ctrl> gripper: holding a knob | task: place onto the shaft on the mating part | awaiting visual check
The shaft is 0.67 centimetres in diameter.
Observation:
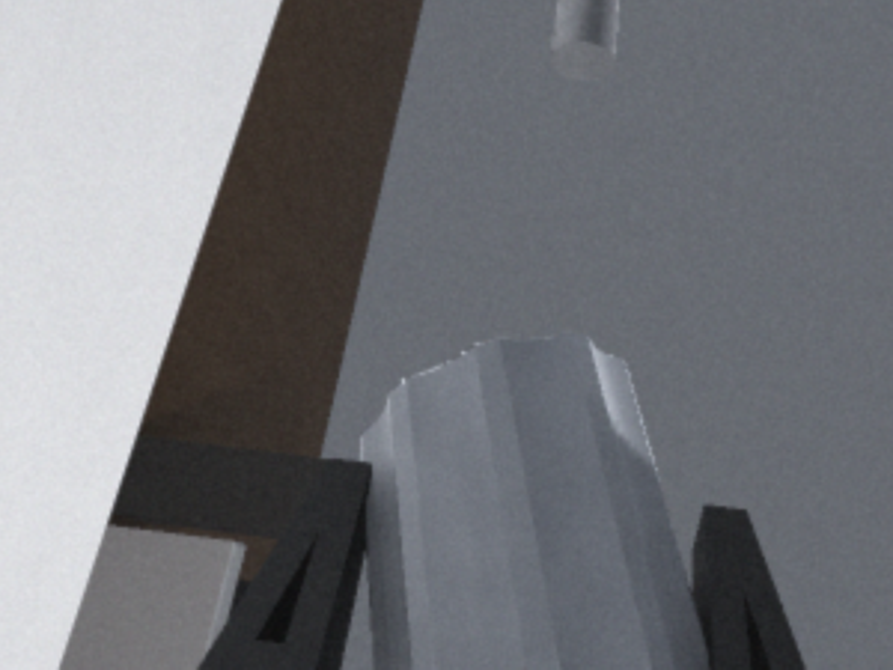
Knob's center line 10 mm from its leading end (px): (523, 556)
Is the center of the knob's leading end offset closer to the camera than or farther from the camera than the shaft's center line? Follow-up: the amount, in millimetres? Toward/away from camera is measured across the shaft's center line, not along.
2.8 mm farther
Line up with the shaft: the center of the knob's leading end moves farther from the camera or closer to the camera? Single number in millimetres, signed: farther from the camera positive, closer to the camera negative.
-2.8
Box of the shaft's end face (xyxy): [550, 41, 614, 81]
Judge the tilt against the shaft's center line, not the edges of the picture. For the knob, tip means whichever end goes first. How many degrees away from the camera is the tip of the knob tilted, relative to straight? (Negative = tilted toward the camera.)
8°
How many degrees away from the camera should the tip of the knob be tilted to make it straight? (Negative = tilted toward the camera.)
-8°
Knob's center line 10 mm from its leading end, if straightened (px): (476, 566)
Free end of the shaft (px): (582, 61)
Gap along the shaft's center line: 31.3 mm
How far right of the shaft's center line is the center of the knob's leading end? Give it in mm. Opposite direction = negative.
-3.9
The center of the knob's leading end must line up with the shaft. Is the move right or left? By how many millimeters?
3.9 mm right
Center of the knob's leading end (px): (497, 409)
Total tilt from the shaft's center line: 20°
